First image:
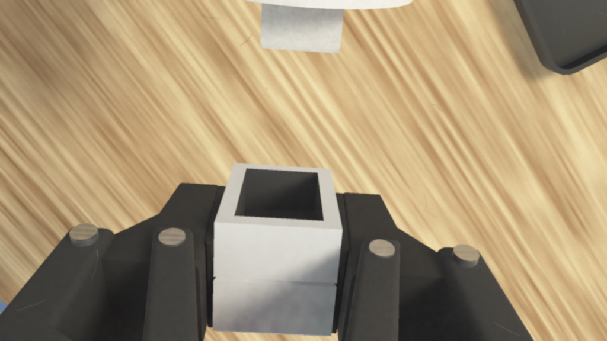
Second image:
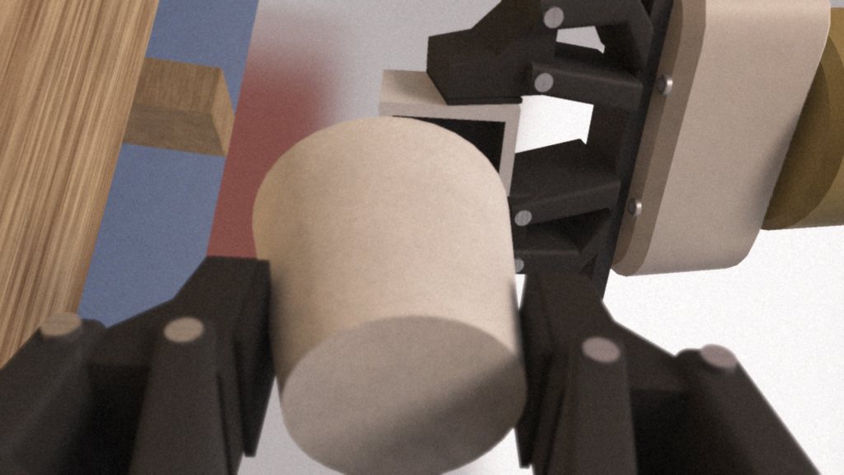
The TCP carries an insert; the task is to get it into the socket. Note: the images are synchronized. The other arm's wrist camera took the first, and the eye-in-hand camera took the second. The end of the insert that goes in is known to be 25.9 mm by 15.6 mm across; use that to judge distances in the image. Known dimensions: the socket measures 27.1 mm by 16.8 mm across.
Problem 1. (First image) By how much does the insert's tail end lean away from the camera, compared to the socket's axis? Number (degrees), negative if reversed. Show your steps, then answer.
If it were straight, the insert would be seen about 85° from end-on
It's seen about 78° from end-on
Its tail end leans 85 - 78 = 7° closer to the camera, so its tip points farther from the camera
So: -7

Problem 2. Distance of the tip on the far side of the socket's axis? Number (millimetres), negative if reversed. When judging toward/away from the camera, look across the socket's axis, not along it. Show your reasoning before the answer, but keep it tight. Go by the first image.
The first image: tip at [299, 37], socket at [280, 191]
The second image: tip at [379, 200], socket at [446, 150]
Let g be the gap along the axis, d the offset away from the first image's camera, and s the offset to the right in the first image
s ≈ 1.9 mm
In the first image it looks 33.9 mm out along the axis: 0.93 g + 0.37 d = 33.9
In the second image it looks -14.4 mm across the axis (right is positive): -0.99 d + 0.14 s = -14.4
Solving: g = 30.6 mm, d = 14.8 mm
So: 14.8

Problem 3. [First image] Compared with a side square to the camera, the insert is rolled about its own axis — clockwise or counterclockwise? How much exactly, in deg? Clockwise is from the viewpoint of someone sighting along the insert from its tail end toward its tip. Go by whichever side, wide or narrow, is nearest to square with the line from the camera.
Counterclockwise, 1 deg

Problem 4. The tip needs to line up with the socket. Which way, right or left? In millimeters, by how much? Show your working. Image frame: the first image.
Tip at [299, 37], socket at [280, 191]
Gap along the axis ≈ 30.6 mm
Pushed straight in, it lands at [290, 169]
Its miss has a component of 8.6 px right
Scale that way ≈ 4.46 px/mm
Offset = 8.6 / 4.46 = 1.9 mm
So: Left, 1.9 mm

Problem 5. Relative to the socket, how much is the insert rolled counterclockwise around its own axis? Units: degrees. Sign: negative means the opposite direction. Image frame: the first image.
0

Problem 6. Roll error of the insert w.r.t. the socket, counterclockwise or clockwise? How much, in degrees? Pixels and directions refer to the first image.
0 deg
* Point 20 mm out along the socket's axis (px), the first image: [286, 98]
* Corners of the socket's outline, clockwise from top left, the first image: [246, 168], [317, 172], [323, 221], [234, 215]
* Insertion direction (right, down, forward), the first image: [-0.07, 0.94, 0.33]
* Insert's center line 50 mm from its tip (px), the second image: [400, 363]
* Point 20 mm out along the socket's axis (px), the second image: [448, 189]
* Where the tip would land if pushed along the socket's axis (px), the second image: [386, 139]

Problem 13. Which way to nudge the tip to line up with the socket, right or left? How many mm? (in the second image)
Right, 14.7 mm
